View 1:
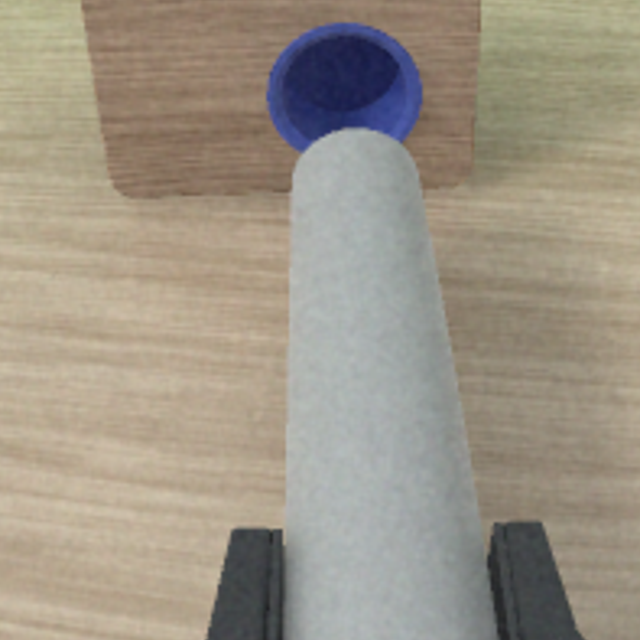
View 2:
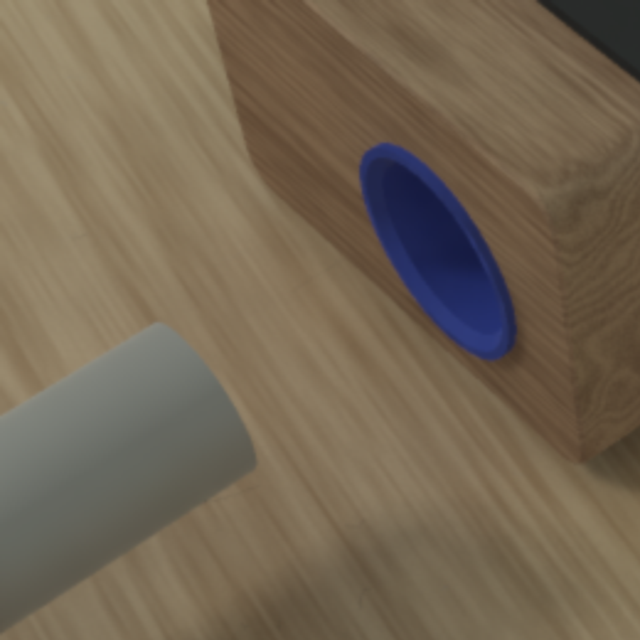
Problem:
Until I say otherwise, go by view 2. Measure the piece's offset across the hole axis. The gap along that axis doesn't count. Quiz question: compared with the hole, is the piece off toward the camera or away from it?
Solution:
Toward it
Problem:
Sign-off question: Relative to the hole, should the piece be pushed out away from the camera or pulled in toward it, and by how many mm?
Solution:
Out away from the camera, 1 mm
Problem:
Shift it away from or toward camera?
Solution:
Away
